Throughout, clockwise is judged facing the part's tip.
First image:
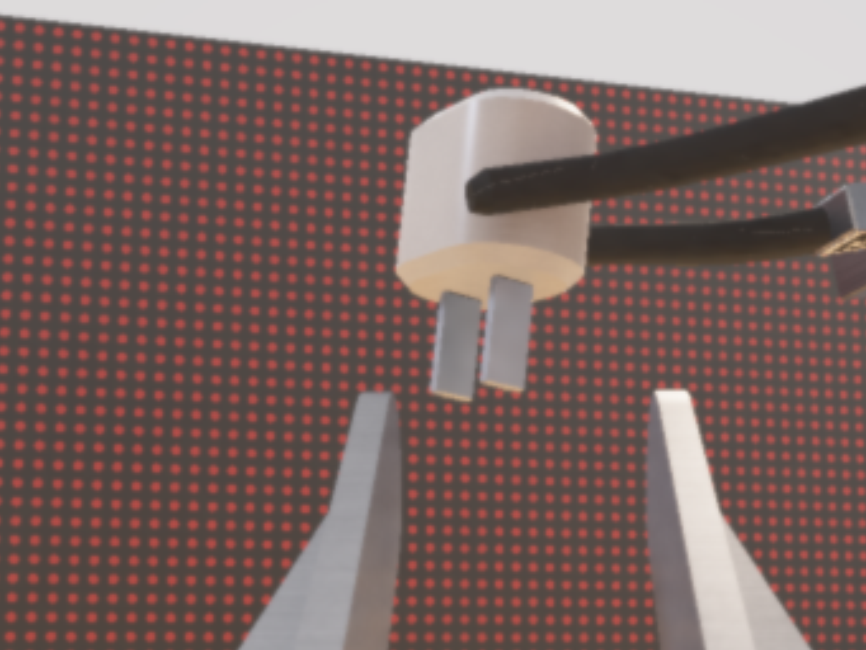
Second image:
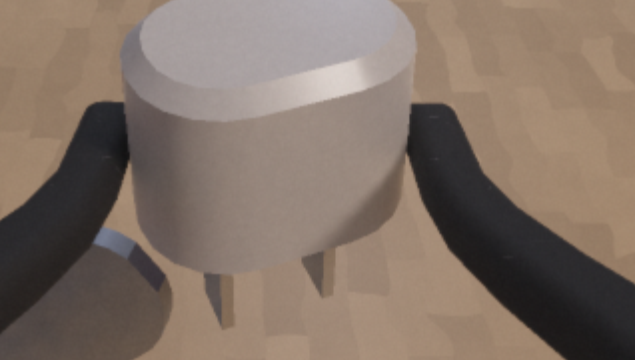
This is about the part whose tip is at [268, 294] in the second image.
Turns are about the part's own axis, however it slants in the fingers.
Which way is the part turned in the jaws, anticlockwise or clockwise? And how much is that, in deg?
Clockwise, 22°
